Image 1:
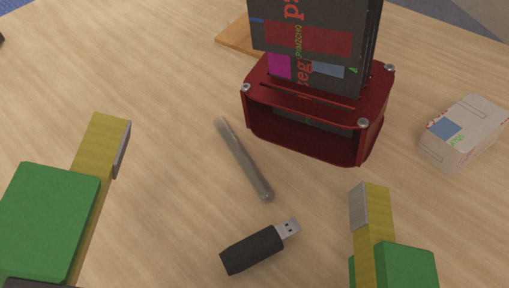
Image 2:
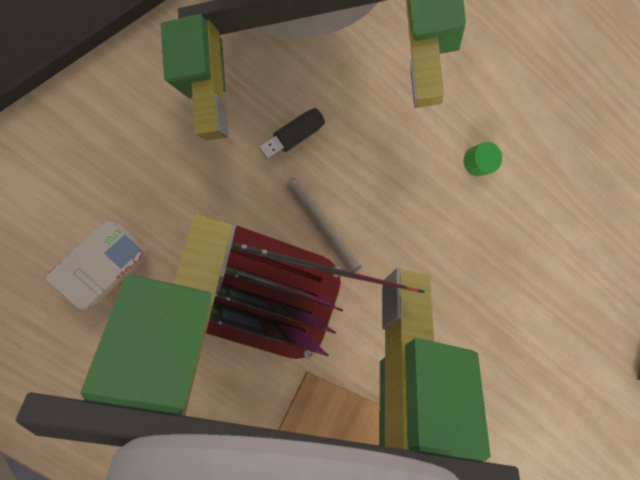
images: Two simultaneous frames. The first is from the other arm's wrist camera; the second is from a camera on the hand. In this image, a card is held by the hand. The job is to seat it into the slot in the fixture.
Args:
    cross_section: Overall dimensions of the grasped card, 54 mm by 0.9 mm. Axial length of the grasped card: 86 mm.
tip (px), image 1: (303, 58)
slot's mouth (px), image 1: (304, 96)
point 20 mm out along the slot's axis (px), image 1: (305, 67)
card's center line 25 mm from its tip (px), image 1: (303, 12)
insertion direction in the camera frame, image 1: [0.10, 0.61, 0.78]
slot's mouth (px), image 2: (273, 263)
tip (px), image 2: (282, 260)
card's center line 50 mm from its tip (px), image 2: (306, 264)
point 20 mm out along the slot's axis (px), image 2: (278, 265)
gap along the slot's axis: 27.6 mm
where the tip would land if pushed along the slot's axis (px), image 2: (274, 259)
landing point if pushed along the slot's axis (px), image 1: (303, 98)
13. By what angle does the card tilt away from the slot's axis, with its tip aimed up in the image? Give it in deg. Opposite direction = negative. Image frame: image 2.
0
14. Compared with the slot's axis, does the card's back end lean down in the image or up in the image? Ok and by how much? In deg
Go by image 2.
0°
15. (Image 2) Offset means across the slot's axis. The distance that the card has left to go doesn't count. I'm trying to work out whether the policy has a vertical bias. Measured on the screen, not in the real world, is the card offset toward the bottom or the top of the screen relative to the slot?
Top
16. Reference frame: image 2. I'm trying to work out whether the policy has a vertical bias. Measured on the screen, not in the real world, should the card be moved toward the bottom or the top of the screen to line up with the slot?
Bottom
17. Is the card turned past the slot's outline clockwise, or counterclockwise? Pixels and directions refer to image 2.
counterclockwise
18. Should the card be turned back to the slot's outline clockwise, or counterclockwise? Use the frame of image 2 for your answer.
clockwise
